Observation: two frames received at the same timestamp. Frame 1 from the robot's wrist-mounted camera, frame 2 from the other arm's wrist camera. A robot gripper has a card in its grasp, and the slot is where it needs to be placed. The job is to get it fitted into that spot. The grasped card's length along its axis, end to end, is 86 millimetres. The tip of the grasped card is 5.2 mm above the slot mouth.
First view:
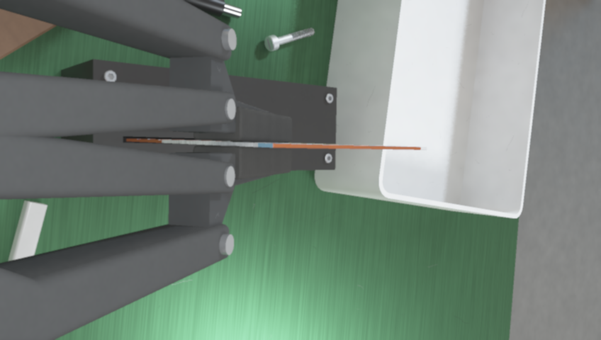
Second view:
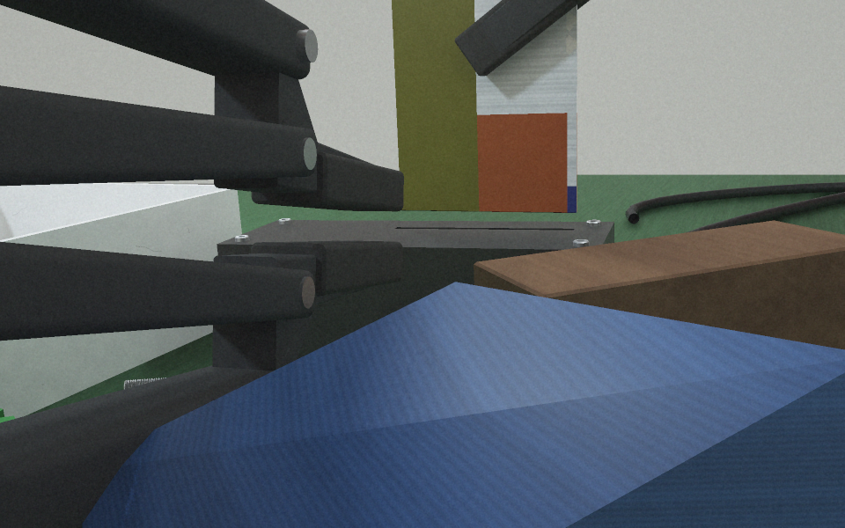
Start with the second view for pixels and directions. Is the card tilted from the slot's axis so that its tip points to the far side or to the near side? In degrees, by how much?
near side, 1°

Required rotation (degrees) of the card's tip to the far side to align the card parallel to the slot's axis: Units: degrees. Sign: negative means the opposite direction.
1

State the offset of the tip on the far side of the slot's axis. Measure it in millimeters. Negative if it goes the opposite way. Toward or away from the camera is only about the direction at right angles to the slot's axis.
-0.2
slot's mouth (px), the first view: (193, 141)
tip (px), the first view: (197, 141)
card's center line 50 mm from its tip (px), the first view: (275, 144)
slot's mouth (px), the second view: (481, 228)
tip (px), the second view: (485, 211)
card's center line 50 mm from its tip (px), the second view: (482, 39)
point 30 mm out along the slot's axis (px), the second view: (478, 128)
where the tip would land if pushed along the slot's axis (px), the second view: (486, 228)
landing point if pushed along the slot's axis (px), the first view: (190, 141)

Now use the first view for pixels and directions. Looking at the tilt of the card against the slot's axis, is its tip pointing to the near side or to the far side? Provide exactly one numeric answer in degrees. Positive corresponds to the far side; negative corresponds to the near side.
1
